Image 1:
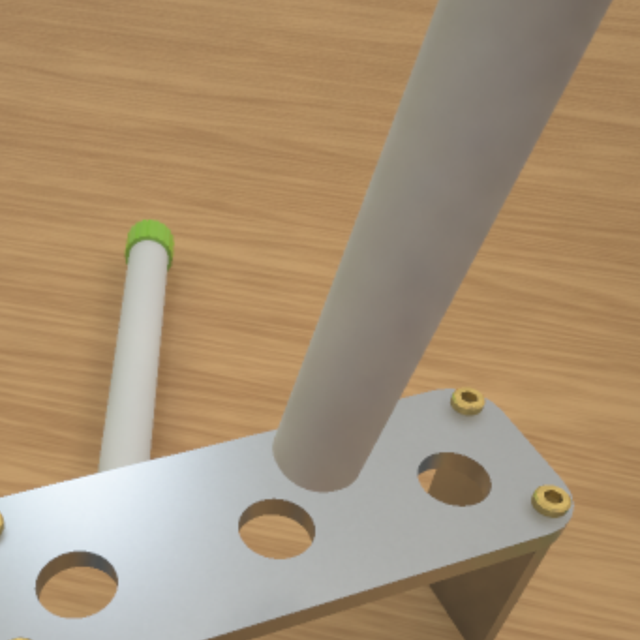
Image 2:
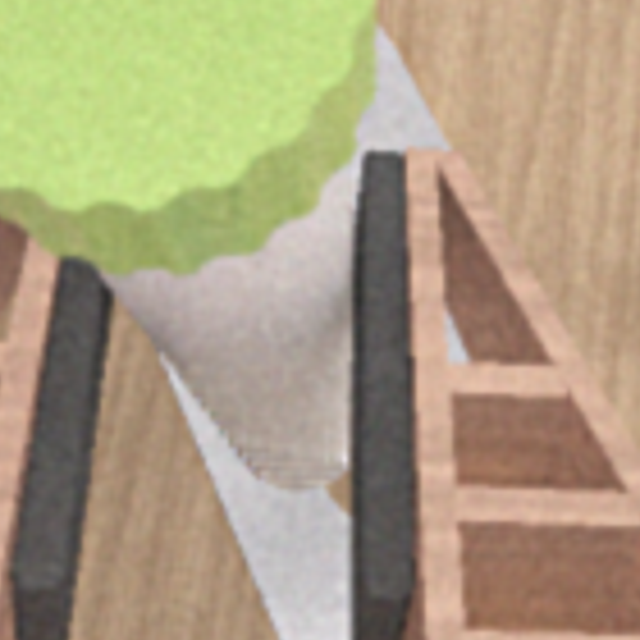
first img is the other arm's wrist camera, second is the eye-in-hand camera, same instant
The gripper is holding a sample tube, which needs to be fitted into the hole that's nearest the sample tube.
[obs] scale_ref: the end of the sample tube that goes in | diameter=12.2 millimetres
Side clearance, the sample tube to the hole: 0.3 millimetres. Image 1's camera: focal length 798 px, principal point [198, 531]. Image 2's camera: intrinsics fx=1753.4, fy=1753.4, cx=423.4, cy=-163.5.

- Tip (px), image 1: [314, 459]
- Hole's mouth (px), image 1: [276, 528]
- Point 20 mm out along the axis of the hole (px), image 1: [290, 441]
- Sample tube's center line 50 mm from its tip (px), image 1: [488, 75]
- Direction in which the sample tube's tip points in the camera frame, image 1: [-0.17, 0.57, 0.80]
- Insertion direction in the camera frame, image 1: [-0.02, 0.62, 0.78]
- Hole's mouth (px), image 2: [383, 459]
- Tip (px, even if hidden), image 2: [300, 417]
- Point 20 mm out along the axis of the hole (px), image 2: [392, 400]
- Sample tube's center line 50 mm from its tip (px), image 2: [260, 312]
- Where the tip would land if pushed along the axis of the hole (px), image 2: [301, 490]
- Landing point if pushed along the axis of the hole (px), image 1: [293, 569]
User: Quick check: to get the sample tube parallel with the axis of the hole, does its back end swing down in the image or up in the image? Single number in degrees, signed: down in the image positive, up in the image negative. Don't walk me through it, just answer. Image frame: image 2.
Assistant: -9
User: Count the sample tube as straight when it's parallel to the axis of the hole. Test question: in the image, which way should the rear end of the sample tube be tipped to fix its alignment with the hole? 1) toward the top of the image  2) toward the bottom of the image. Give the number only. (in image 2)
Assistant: 1
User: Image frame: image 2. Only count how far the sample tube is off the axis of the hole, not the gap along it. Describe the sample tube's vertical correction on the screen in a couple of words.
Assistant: Move it up
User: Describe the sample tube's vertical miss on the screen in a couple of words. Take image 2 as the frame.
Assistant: Too far down
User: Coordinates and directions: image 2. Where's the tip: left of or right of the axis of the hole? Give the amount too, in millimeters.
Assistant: Left, 8 mm
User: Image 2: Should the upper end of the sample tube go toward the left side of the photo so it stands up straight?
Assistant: No
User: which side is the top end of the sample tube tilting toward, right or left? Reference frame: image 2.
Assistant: left
